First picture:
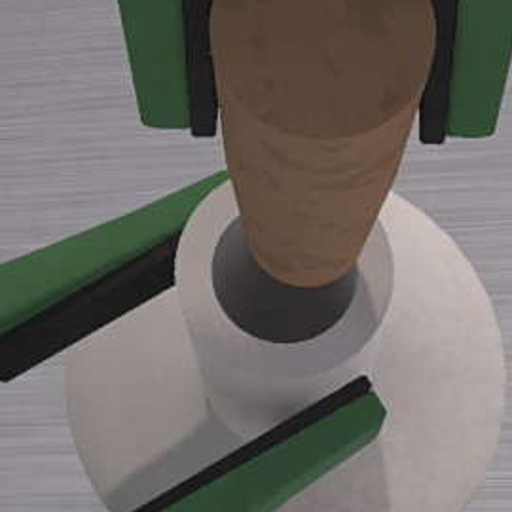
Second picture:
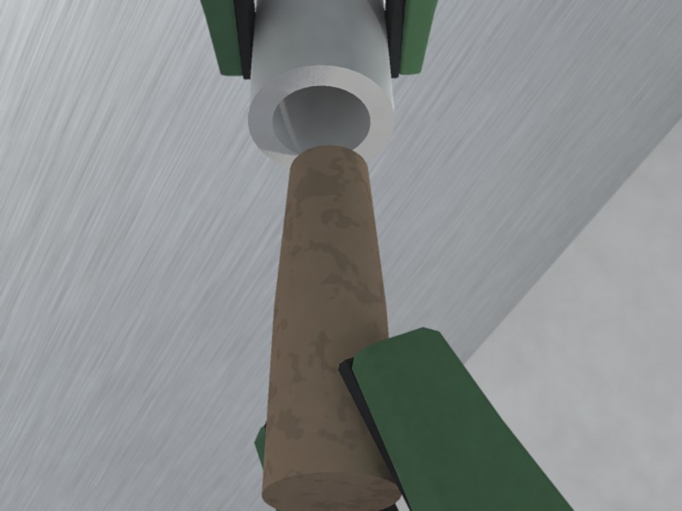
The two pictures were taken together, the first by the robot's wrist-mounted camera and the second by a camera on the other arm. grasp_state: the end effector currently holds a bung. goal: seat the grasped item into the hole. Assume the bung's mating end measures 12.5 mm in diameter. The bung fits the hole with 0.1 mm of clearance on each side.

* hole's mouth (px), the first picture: [284, 271]
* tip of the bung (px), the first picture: [305, 227]
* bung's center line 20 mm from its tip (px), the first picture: [312, 148]
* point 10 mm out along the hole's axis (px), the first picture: [284, 239]
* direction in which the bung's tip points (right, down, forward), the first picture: [-0.07, 0.11, 0.99]
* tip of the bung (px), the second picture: [329, 172]
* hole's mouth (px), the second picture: [321, 123]
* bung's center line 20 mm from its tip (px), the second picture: [330, 307]
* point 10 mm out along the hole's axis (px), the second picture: [322, 181]
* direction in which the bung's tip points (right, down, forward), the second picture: [-0.02, -0.81, 0.58]
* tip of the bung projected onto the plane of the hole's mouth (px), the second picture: [328, 138]
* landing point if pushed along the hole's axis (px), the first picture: [305, 247]
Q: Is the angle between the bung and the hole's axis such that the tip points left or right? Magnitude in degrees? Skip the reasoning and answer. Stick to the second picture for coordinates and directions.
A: 0 degrees
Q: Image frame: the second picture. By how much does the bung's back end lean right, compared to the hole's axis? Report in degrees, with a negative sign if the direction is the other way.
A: 0
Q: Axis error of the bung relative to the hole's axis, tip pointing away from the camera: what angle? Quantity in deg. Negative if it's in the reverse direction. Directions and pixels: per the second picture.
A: -1
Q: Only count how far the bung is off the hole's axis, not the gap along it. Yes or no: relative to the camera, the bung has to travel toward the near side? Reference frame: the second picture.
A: Yes
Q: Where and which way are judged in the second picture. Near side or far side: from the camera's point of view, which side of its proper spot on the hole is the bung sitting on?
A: Far side
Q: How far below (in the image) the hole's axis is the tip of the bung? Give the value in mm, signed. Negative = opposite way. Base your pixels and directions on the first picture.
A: -2.1
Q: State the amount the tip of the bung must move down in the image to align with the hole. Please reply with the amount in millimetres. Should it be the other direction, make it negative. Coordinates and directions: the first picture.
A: 2.1
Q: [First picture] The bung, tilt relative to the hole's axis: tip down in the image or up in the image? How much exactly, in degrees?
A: 0 degrees
